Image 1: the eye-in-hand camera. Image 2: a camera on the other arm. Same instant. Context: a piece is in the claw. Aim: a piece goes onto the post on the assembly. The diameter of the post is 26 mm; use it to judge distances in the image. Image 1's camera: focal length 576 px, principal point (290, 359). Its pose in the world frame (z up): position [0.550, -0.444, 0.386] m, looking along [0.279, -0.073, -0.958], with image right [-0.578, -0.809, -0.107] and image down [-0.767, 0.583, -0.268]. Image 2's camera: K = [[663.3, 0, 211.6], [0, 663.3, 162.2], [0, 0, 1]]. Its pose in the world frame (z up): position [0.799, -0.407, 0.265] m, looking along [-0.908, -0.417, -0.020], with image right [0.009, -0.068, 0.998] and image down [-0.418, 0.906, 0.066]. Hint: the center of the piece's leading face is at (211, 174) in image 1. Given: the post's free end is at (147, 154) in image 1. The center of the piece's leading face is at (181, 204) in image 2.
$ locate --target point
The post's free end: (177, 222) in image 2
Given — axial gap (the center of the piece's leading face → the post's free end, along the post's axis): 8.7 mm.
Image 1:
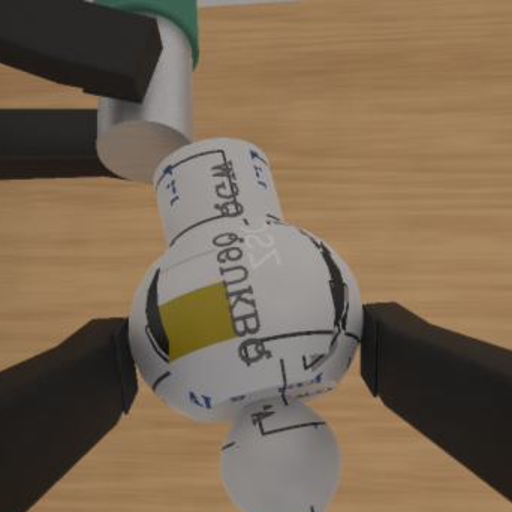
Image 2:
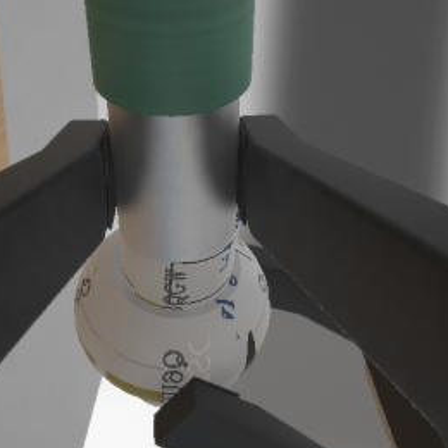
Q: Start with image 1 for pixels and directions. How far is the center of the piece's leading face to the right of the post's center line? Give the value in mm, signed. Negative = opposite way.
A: +16.9
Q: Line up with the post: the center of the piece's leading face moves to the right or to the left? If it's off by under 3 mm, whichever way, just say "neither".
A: Left
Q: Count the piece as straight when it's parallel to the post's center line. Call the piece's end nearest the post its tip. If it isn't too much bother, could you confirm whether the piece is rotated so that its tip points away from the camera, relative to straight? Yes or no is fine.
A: No
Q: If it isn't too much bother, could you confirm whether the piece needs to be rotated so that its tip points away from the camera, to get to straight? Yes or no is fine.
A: Yes
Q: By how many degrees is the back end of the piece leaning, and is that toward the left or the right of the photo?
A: 10°, toward the right.
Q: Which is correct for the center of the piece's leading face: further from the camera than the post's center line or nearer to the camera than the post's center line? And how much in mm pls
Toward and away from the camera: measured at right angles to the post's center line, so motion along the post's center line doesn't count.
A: Nearer, 4.0 mm
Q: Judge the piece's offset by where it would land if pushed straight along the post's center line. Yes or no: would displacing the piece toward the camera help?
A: No
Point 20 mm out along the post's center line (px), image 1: (147, 218)
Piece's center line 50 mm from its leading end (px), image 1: (254, 351)
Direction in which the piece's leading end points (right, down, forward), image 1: [-0.24, -0.94, 0.23]
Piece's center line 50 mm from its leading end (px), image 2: (171, 316)
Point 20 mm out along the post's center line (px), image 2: (179, 286)
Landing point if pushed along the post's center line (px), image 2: (181, 176)
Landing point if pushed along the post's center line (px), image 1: (210, 147)
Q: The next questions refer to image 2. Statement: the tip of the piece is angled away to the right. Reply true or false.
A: true
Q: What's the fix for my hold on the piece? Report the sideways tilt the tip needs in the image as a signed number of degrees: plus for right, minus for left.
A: -4°
